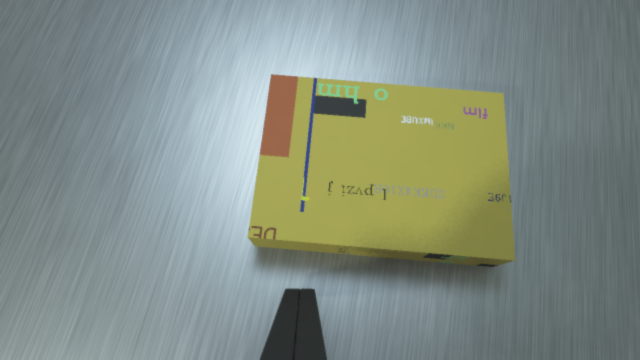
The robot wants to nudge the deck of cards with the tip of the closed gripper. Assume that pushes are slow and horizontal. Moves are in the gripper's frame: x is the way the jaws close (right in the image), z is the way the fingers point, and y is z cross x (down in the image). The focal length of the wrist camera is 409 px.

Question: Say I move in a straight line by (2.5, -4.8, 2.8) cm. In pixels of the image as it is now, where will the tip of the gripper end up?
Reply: (361, 160)

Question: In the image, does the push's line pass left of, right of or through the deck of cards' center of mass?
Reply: Left of it

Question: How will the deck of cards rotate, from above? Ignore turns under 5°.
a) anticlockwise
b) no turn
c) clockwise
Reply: c
